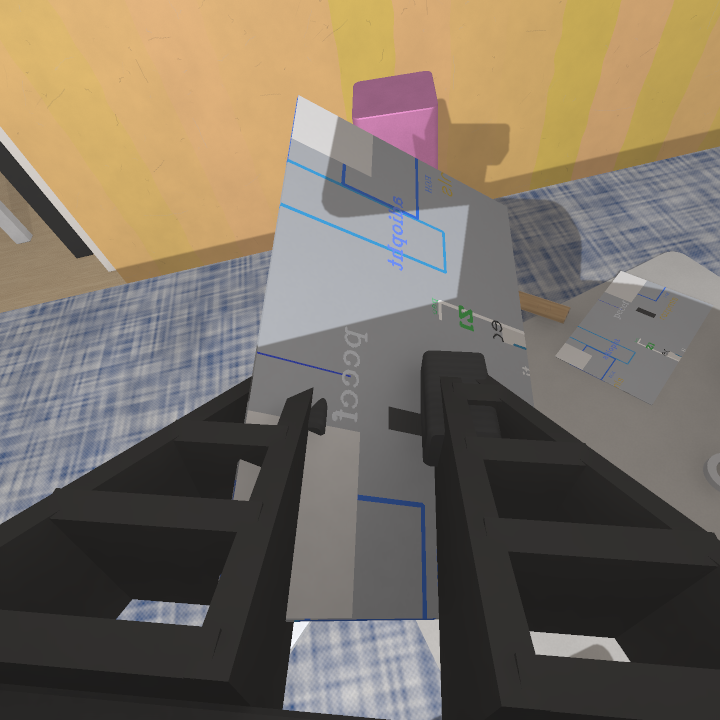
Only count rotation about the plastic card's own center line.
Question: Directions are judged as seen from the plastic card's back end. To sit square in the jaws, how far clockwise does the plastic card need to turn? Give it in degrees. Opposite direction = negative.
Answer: -30.2
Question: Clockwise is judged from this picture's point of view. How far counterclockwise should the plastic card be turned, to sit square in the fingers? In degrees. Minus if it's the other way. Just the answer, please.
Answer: 30.2
